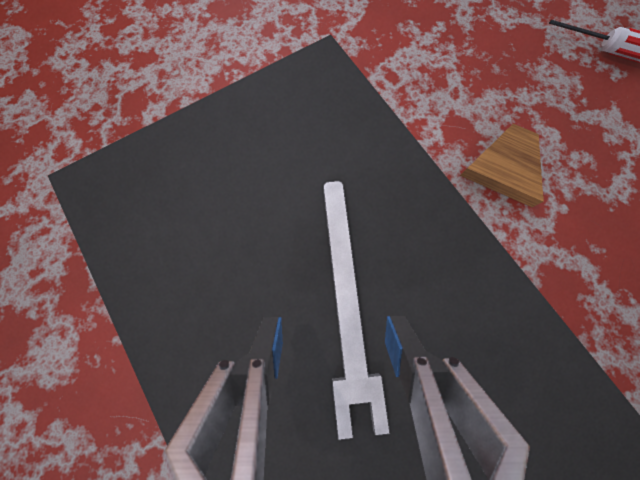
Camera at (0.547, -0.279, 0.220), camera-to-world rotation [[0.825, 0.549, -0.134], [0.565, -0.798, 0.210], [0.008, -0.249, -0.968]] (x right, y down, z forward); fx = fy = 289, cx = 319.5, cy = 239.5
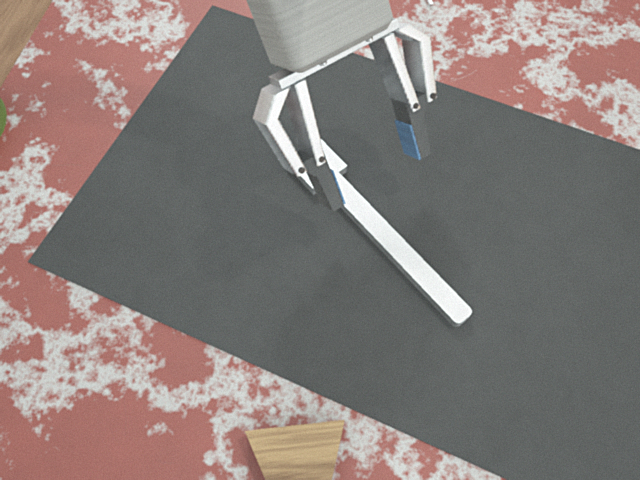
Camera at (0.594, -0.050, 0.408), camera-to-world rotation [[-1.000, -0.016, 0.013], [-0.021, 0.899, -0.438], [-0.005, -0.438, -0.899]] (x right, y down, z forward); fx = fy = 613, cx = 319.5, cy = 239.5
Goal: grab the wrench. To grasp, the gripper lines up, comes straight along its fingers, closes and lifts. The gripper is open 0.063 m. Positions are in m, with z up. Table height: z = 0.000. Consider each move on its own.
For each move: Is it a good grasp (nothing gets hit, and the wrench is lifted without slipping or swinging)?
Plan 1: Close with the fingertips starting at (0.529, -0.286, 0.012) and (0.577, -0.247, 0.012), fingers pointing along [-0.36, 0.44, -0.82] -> Yes.
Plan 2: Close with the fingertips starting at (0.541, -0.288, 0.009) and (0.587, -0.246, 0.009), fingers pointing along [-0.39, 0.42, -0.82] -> Yes.
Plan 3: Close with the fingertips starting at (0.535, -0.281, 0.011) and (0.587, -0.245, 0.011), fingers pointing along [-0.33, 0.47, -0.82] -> Yes.
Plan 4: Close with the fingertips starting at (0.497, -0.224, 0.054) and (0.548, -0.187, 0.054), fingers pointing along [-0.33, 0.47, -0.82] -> No.
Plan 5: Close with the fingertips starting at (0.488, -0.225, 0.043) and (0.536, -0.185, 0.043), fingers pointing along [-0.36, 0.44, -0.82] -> No.
